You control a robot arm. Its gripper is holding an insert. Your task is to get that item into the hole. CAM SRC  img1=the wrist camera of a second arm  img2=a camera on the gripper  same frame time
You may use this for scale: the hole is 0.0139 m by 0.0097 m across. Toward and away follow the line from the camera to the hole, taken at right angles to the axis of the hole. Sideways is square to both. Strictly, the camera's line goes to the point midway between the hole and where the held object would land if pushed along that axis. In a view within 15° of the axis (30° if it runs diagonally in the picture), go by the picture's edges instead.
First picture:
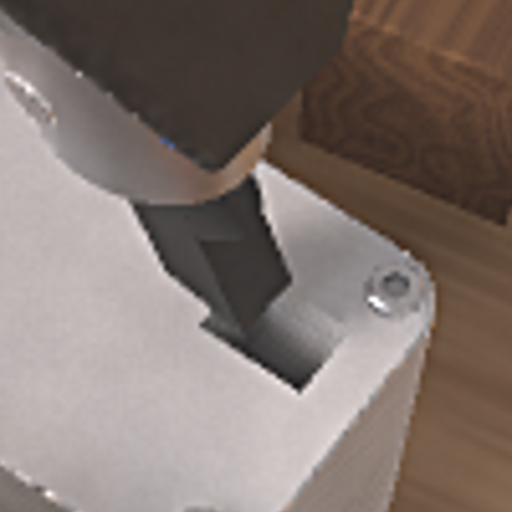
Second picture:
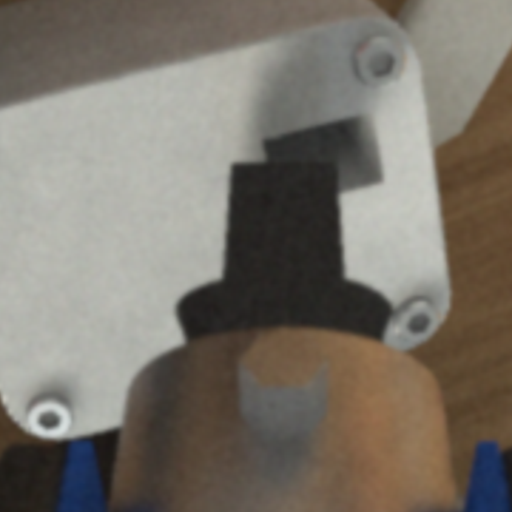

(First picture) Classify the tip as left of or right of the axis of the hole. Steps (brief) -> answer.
Tip at (230, 280), hole at (274, 328)
Gap along the axis ≈ 4.4 mm
Pushed straight in, it lands at (229, 300)
Its miss has a component of 46.9 px left
Scale that way ≈ 9.0 px/mm
Offset = 46.9 / 9.0 = 5.2 mm
=> left

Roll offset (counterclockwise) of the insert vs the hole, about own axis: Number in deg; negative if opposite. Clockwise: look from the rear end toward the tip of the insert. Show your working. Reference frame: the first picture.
Across its tip, its midline runs from (206, 304) to (254, 255)
Matched to the hole, that would run from (210, 307) to (250, 252)
So it's rolled about 9° clockwise
=> -9

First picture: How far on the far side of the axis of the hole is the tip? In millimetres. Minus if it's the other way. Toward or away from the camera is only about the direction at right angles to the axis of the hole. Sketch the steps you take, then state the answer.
The first picture: tip at (230, 280), hole at (274, 328)
The second picture: tip at (284, 189), hole at (324, 161)
Let g be the gap along the axis, d the offset away from the first picture's camera, and s the offset to the right in the first picture
s ≈ -5.2 mm
In the first picture it looks 4.7 mm out along the axis: 0.48 g + 0.87 d + 0.02 s = 4.7
In the second picture it looks 0.4 mm out along the axis: 0.45 g - 0.87 d - 0.21 s = 0.4
Solving: g = 4.4 mm, d = 3.1 mm
=> 3.1

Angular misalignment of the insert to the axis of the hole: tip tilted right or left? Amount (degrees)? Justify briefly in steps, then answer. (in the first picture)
Tip at (230, 280)
20 mm back along its center line: (182, 179)
If it were straight, that would be at (235, 177)
The difference has a component of 52.8 px left
At about 9.94 px/mm, that's 52.8 / 9.94 = 5.3 mm
Its rear end leans asin(5.3 / 20) = 15° that way, so its tip points right
=> right, 15 degrees
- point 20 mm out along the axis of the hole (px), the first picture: (283, 231)
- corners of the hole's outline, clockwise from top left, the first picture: (249, 264), (351, 330), (300, 393), (198, 326)
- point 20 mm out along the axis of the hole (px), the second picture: (369, 235)
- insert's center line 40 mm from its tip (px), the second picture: (283, 456)
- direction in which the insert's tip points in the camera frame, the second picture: [0.00, -0.58, 0.81]
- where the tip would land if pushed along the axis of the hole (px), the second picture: (276, 174)
